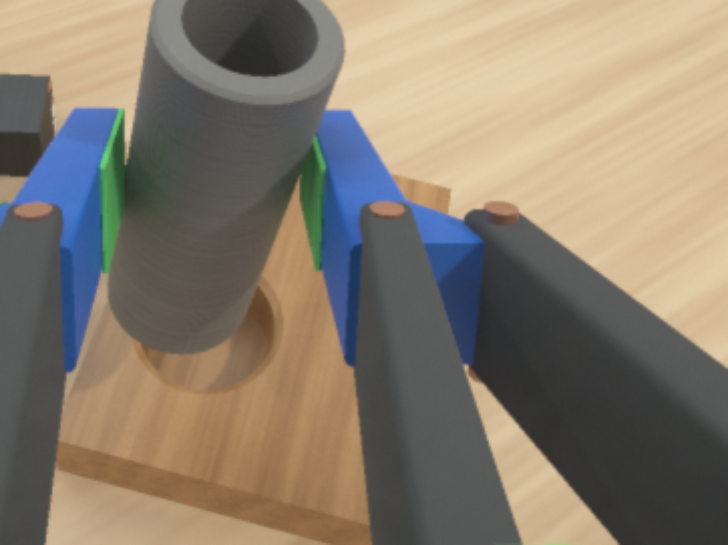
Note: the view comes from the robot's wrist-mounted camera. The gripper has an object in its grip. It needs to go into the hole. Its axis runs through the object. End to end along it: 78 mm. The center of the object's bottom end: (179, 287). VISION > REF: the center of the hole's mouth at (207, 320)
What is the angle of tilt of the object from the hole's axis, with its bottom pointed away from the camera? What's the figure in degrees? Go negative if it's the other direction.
-2
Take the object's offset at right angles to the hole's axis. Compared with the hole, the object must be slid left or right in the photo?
Right
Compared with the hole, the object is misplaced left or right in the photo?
Left
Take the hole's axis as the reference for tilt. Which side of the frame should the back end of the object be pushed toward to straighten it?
Left
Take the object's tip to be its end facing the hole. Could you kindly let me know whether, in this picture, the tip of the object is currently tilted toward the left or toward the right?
The tip is tilted toward the left.
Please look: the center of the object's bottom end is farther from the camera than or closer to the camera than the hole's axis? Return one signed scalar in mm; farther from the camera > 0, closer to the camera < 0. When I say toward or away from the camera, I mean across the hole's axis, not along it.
-13.8
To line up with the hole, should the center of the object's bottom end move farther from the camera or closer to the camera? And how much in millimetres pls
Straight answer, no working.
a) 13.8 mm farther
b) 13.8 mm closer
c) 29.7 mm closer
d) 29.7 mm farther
a
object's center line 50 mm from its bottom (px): (219, 140)
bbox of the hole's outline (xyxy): [138, 261, 275, 386]
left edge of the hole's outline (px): (138, 319)
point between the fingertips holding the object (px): (214, 154)
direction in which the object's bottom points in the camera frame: [-0.23, 0.67, 0.71]
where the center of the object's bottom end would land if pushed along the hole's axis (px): (177, 371)
